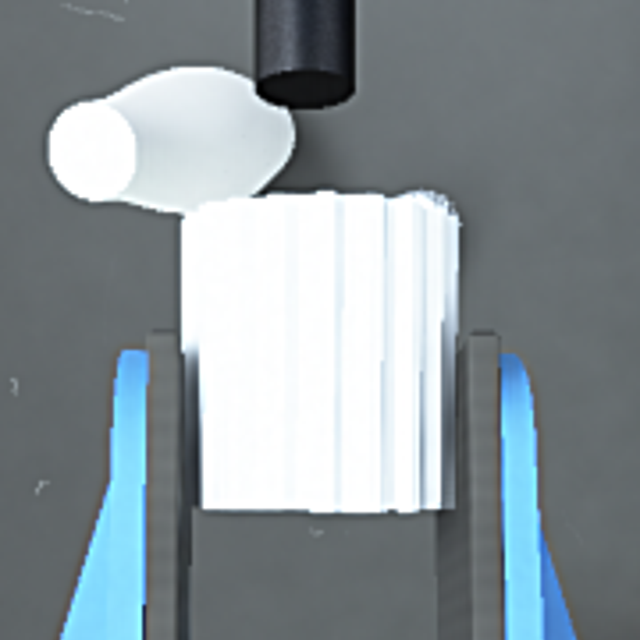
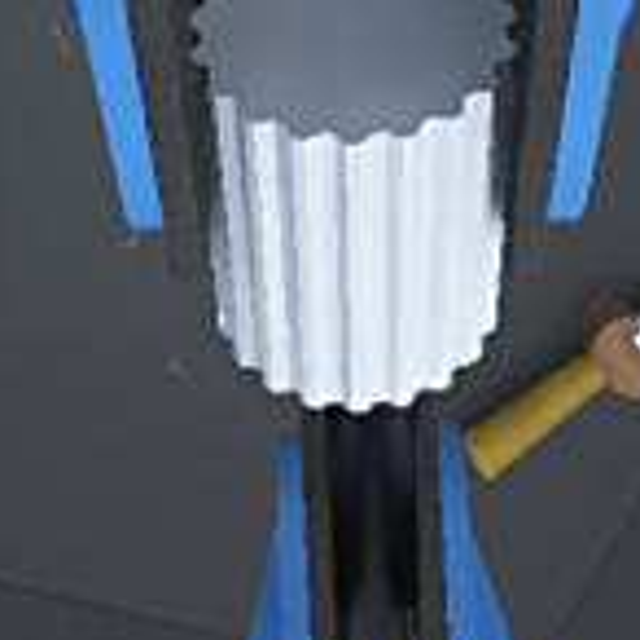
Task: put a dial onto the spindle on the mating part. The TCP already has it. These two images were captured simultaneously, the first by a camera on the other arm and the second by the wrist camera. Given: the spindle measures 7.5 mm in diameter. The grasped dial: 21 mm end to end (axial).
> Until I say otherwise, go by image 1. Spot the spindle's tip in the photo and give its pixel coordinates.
(304,90)
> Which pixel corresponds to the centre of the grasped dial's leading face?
(320,221)
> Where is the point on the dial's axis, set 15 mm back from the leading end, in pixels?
(319,430)
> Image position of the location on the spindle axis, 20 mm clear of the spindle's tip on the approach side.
(304,356)
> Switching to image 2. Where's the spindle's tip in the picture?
(371,374)
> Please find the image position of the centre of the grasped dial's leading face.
(356,301)
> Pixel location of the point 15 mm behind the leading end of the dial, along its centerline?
(354,109)
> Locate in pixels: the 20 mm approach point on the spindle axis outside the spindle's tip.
(370,175)
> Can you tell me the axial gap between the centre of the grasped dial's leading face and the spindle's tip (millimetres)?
11
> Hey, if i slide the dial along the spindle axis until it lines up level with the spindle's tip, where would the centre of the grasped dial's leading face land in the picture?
(358,397)
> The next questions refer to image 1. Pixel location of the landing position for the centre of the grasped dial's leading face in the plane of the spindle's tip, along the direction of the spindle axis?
(320,79)
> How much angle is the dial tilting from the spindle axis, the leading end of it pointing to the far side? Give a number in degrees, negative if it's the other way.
-7
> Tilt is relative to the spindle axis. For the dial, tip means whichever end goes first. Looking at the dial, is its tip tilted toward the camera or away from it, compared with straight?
toward
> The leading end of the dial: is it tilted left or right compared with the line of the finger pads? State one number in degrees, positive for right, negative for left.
0
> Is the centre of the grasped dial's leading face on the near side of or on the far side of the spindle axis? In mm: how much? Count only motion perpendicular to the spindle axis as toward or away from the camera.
2 mm to the near side
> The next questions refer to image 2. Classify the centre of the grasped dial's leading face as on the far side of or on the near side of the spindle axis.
near side
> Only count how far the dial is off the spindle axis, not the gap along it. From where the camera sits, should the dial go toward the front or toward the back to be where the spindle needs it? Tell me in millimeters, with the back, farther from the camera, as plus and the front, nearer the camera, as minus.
+2 mm
